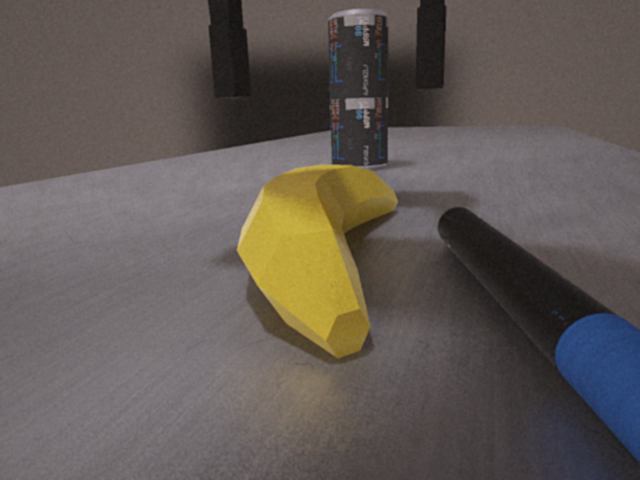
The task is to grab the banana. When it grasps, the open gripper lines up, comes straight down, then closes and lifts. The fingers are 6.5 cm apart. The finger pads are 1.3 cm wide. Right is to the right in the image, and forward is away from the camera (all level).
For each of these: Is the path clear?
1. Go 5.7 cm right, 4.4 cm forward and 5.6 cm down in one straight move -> No
